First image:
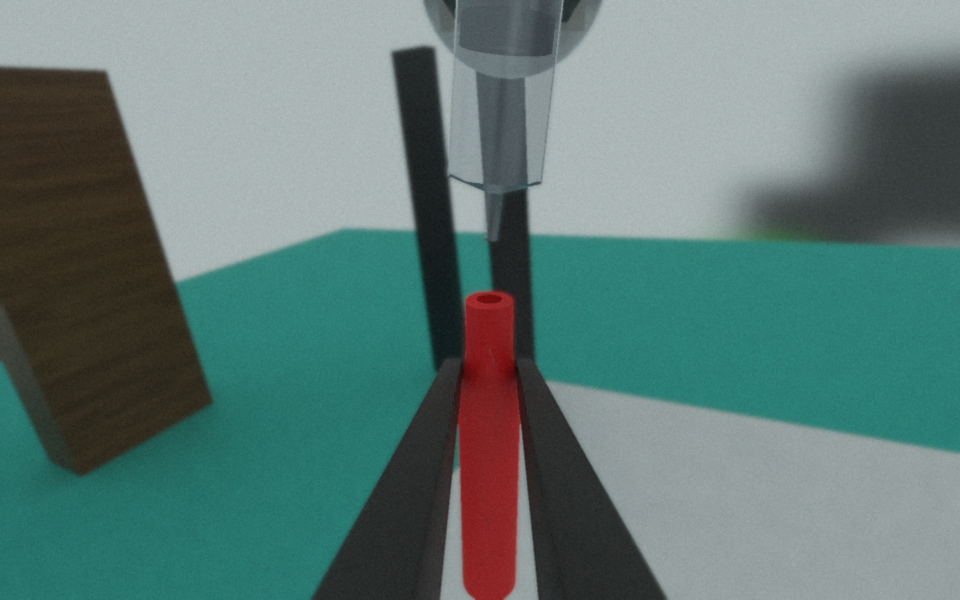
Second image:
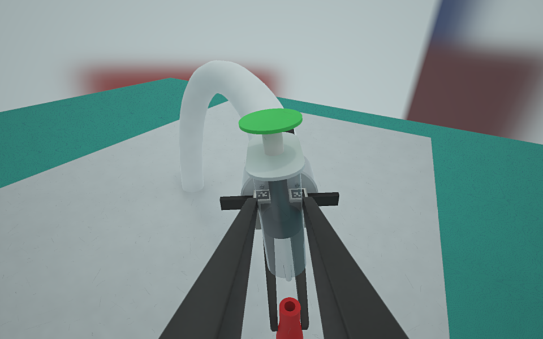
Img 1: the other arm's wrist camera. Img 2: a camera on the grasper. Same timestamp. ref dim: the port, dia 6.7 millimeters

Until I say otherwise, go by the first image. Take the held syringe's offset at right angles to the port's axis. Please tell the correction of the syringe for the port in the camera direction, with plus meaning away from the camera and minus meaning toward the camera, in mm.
+5 mm
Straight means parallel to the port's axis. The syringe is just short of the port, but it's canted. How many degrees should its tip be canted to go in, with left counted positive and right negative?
-5°
